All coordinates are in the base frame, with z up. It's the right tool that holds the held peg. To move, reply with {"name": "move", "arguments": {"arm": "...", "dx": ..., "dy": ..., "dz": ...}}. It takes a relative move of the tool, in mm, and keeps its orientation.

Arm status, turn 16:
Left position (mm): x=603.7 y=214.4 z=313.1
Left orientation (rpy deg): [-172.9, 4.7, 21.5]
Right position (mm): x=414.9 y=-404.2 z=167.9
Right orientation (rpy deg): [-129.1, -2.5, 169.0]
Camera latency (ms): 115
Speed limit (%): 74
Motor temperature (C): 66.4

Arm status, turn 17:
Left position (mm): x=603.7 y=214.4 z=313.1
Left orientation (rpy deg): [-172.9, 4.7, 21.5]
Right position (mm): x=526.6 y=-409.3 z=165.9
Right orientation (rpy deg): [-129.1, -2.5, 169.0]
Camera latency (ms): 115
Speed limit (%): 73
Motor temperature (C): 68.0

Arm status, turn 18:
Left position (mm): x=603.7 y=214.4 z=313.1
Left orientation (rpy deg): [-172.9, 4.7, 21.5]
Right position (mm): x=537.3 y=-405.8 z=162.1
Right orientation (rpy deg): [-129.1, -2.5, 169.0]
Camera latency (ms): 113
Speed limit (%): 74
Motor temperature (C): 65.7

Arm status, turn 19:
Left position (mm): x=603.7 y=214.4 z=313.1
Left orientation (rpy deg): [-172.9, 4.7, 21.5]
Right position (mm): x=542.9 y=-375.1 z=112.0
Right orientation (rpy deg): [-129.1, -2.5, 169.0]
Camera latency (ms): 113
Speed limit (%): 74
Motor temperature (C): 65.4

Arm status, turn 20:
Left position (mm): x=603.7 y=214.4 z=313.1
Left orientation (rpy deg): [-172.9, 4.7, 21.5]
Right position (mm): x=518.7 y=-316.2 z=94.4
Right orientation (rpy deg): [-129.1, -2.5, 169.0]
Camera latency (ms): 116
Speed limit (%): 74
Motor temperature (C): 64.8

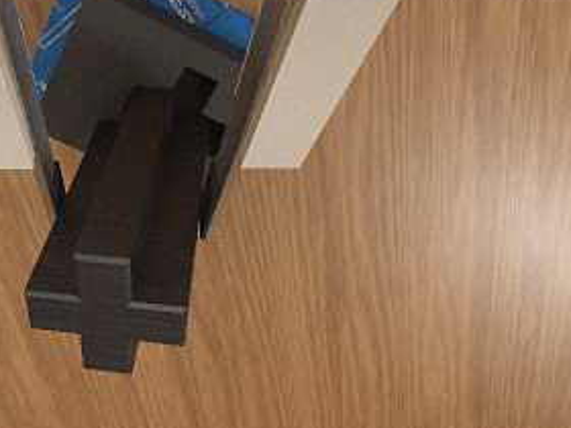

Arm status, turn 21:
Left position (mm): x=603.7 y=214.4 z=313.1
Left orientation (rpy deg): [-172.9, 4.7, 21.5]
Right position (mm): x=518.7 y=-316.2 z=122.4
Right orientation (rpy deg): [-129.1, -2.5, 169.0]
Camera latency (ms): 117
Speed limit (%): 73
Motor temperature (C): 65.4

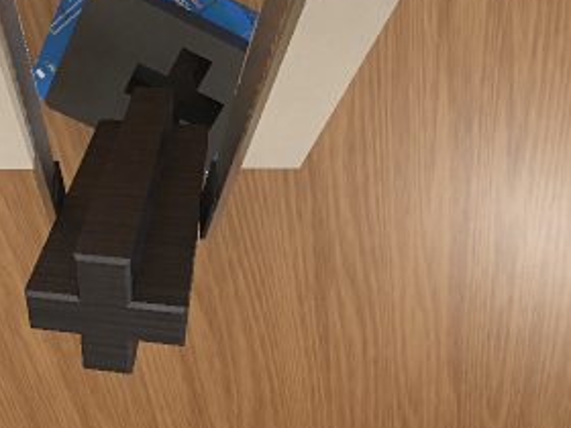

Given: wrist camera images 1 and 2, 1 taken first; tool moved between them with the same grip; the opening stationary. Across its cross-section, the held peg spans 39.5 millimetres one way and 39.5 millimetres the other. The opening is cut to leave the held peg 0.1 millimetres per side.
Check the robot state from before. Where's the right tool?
x=518.7 y=-316.2 z=122.4
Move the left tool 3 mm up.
{"name": "move", "arguments": {"arm": "left", "dx": 0.0, "dy": 0.0, "dz": 3.0}}
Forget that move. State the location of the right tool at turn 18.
x=537.3 y=-405.8 z=162.1
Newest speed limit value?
73%
